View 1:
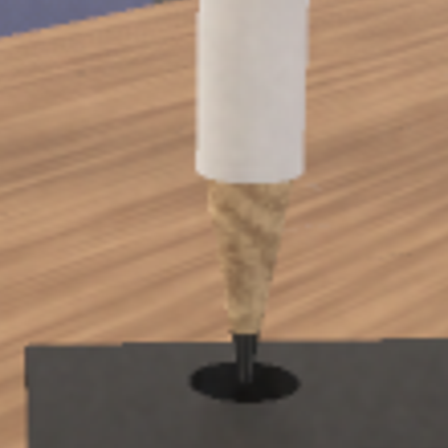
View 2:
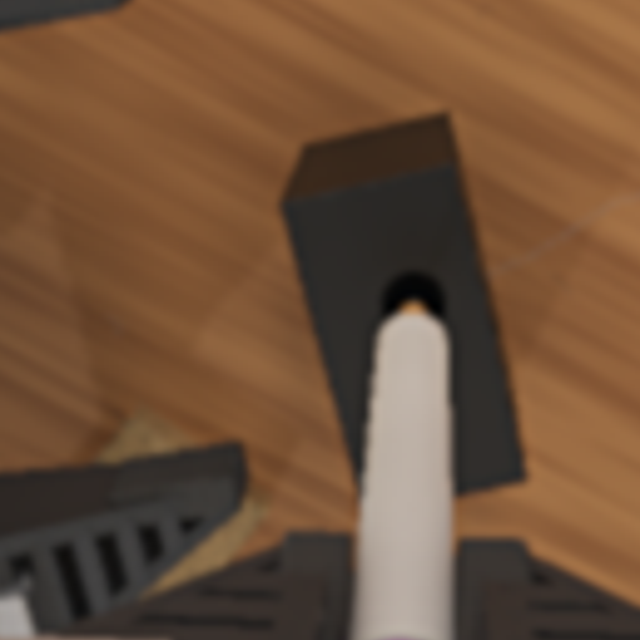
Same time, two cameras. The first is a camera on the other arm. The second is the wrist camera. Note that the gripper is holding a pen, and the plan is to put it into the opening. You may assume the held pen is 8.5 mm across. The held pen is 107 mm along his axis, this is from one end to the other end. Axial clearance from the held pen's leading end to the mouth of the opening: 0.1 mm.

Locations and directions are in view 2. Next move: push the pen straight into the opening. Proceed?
Yes. It's lined up and straight, so guide it straight in.
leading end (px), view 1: (244, 380)
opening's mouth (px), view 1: (244, 381)
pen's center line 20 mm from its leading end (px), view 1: (249, 146)
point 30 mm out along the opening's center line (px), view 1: (252, 23)
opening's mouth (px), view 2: (413, 302)
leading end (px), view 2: (413, 302)
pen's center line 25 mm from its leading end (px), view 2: (411, 363)
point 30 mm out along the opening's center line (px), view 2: (411, 377)
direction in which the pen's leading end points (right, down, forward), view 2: [0.04, -0.29, 0.96]
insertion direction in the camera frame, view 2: [0.04, -0.29, 0.96]
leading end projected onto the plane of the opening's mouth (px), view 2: (413, 302)
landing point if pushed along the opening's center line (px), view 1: (244, 381)
